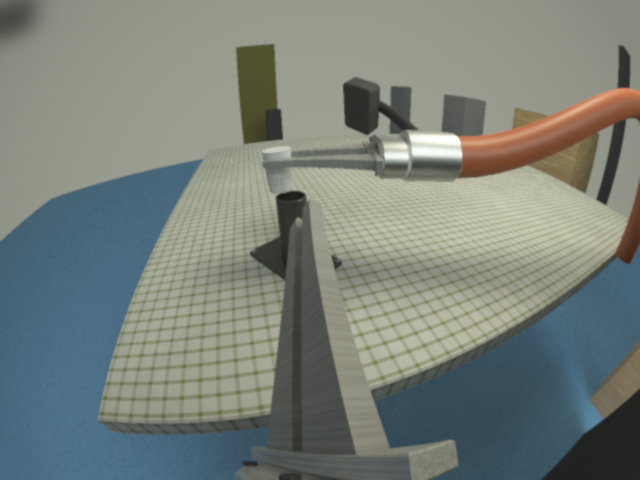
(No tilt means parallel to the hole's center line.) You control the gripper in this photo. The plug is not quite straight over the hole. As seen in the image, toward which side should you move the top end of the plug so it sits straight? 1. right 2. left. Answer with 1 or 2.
1
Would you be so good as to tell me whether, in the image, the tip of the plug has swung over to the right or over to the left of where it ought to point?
It has swung 2.4° over to the right.
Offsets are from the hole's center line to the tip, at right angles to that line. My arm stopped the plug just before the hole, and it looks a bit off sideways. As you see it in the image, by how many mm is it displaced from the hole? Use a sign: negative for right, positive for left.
+9 mm
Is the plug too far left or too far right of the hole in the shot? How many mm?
Left, 9 mm
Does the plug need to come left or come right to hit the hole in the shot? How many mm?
Right, 9 mm
